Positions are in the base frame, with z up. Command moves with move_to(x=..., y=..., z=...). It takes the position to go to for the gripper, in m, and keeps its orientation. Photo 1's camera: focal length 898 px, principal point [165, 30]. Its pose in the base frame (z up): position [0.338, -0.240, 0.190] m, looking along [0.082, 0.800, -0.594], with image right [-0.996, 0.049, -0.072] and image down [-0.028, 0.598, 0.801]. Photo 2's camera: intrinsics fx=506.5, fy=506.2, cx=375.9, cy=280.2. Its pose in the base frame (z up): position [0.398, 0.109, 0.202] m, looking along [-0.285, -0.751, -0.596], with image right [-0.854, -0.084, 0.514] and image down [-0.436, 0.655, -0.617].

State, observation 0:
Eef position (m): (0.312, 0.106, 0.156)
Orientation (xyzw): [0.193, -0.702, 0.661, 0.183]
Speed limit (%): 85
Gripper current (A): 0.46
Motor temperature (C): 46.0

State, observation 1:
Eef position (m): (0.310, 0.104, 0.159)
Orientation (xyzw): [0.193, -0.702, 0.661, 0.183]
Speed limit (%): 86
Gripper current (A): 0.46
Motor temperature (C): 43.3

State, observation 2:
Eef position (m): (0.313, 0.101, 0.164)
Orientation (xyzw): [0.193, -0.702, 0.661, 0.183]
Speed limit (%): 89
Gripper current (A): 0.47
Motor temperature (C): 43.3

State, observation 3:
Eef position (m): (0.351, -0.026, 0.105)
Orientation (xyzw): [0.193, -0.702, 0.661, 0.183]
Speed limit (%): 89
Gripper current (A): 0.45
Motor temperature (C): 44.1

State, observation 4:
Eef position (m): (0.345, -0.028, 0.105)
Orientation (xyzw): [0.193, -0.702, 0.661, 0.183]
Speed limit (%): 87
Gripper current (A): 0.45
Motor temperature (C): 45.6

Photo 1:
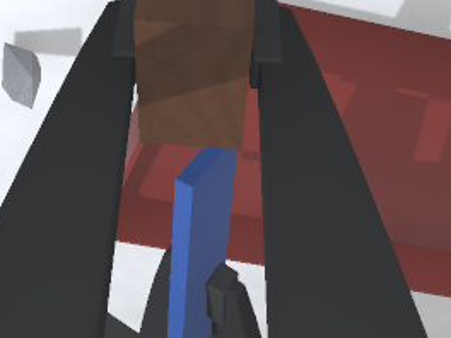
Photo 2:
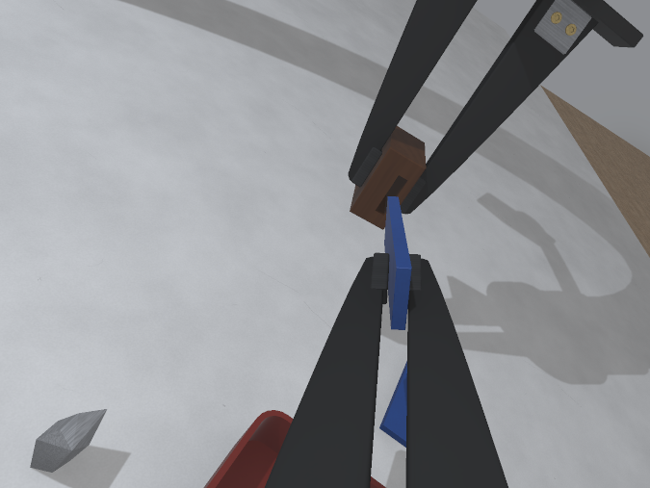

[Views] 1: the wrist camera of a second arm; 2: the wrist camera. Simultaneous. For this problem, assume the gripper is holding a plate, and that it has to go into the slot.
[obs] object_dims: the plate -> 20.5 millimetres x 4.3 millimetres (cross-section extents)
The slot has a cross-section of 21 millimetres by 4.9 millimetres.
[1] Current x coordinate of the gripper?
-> 0.345 m
